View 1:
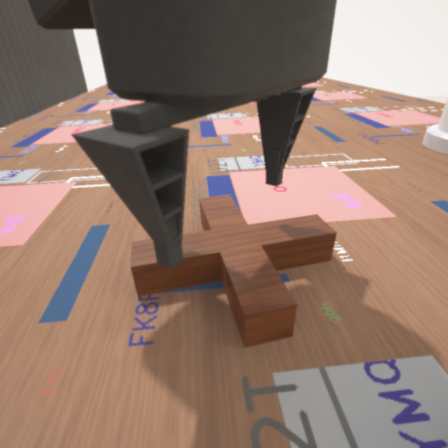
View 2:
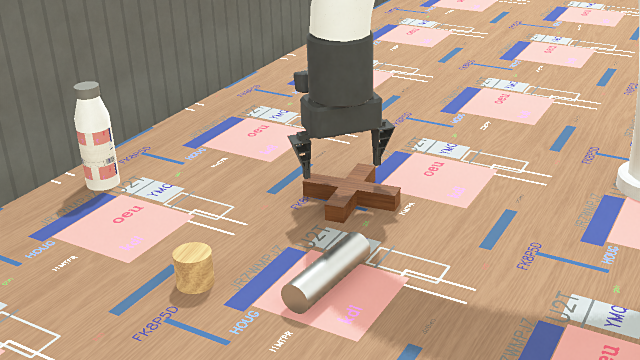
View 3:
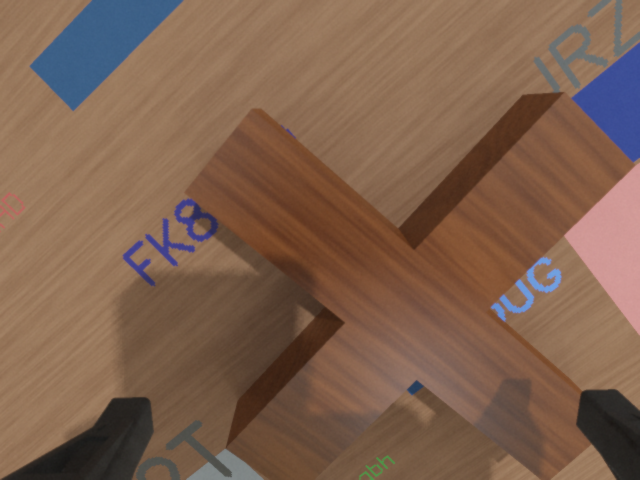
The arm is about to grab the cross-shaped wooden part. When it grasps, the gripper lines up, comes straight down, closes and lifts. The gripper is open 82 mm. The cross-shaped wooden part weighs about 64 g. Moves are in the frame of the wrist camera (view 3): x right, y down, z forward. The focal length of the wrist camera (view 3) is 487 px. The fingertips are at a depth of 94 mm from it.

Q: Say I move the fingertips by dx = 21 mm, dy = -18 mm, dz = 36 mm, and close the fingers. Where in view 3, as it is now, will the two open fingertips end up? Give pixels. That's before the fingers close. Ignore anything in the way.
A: (277, 296) and (582, 292)

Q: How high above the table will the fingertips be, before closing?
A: 6 mm

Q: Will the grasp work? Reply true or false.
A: true
